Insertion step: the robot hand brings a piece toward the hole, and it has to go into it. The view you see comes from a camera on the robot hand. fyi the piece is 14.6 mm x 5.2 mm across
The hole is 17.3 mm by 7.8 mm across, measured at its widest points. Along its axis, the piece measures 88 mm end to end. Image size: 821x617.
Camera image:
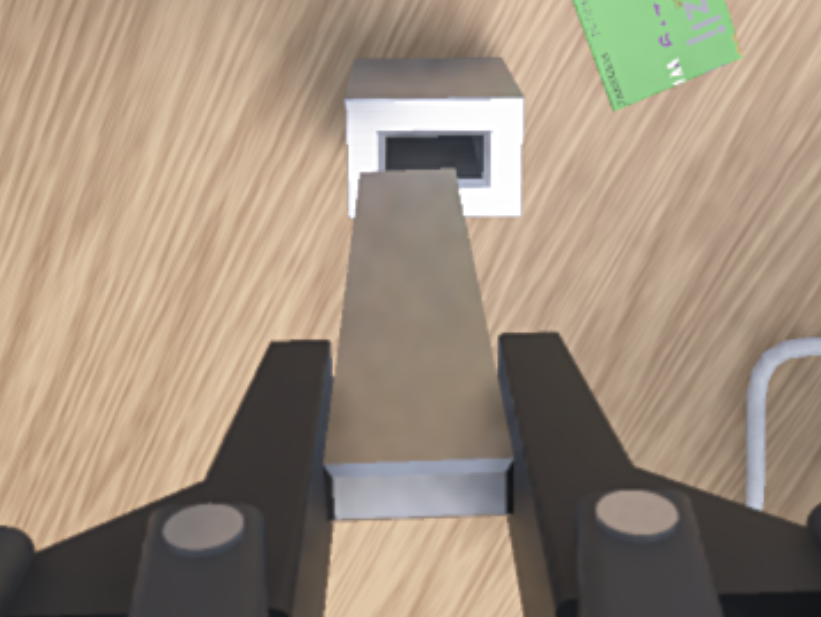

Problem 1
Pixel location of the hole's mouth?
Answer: [434, 159]

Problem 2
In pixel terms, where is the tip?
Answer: [407, 185]

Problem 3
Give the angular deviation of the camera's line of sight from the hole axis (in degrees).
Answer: 14°

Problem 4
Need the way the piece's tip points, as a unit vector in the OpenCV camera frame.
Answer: [-0.02, -0.36, 0.93]

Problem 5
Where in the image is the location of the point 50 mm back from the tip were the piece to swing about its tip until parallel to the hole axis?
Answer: [411, 309]

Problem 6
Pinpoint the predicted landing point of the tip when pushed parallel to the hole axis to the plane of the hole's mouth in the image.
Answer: [406, 148]

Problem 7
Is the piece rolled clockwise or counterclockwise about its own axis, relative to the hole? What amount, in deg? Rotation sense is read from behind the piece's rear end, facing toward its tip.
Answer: counterclockwise, 1°

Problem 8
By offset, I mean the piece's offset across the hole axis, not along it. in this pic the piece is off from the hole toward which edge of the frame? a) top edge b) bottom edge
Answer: a

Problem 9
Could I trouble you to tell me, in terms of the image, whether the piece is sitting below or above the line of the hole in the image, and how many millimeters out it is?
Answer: Above, 2.1 mm

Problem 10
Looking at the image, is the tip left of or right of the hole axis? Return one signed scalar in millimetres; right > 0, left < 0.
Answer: -4.9

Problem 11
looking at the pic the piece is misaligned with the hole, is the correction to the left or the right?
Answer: to the right
